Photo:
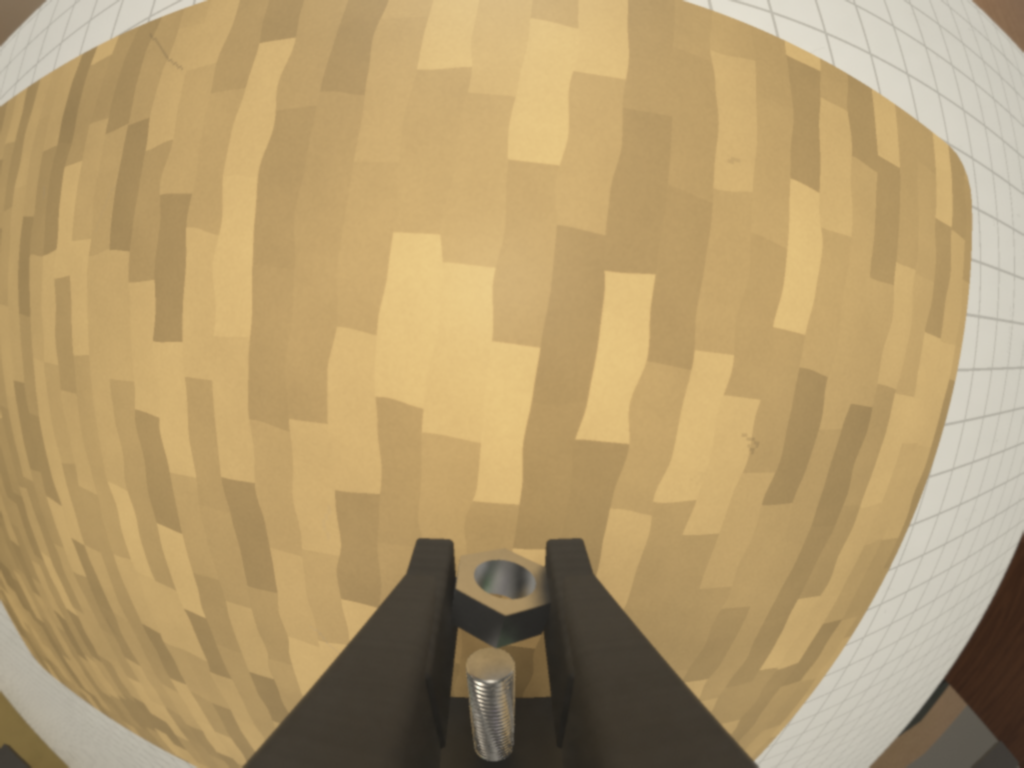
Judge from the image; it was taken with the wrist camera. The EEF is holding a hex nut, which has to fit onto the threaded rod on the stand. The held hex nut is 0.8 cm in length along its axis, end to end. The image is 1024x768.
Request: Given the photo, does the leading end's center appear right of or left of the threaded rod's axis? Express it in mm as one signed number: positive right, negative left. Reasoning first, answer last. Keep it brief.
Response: Leading end at (496,612), threaded rod at (490,663)
Gap along the axis ≈ 14.0 mm
Pushed straight on, it lands at (497,660)
Its miss has a component of 6.8 px right
Scale that way ≈ 5.07 px/mm
Offset = 6.8 / 5.07 = 1.3 mm
Answer: 1.3
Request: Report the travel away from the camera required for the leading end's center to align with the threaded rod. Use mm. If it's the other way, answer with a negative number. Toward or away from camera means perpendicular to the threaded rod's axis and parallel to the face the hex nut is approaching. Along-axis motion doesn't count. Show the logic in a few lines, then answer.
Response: Leading end at (496,612), threaded rod at (490,663)
Gap along the axis ≈ 14.0 mm
Pushed straight on, it lands at (497,660)
Its miss has a component of 3.2 px away from the camera
Scale that way ≈ 3.64 px/mm
Offset = 3.2 / 3.64 = 0.9 mm
Answer: -0.9
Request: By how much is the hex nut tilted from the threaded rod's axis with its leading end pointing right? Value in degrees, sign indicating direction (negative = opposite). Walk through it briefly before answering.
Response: Leading end at (496,612)
10 mm back along its center line: (506,571)
If it were straight, that would be at (495,571)
The difference has a component of 11.3 px right
At about 5.95 px/mm, that's 11.3 / 5.95 = 1.9 mm
Its back end leans asin(1.9 / 10) = 11° that way, so its leading end points left
Answer: -11
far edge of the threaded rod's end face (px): (490,646)
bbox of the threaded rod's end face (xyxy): [466, 646, 514, 681]
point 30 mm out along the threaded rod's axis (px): (486,545)
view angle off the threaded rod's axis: 39 degrees
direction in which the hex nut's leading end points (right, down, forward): [-0.20, 0.95, 0.22]
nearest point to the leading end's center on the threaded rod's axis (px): (488,616)
